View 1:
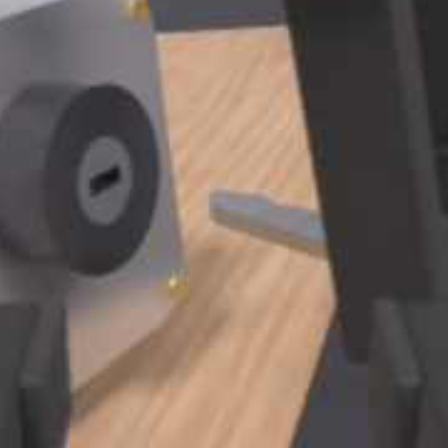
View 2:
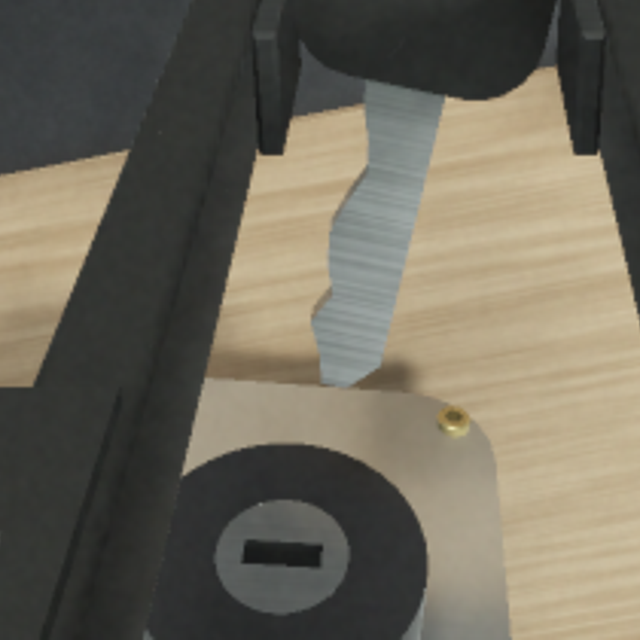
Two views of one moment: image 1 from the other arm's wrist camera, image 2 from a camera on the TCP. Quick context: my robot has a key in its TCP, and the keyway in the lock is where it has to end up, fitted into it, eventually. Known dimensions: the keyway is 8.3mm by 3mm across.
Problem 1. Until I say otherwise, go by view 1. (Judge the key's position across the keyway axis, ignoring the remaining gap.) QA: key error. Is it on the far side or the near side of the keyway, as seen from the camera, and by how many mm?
Near side, 3.5 mm

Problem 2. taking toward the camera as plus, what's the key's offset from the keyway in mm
+3.5 mm

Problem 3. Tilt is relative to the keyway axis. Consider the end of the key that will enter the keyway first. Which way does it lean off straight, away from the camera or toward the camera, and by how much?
Away from the camera, 4°

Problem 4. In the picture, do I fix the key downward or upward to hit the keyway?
Fix it upward in the picture.

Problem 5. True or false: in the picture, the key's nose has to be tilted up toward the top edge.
False

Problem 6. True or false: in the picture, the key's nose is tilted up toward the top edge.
True
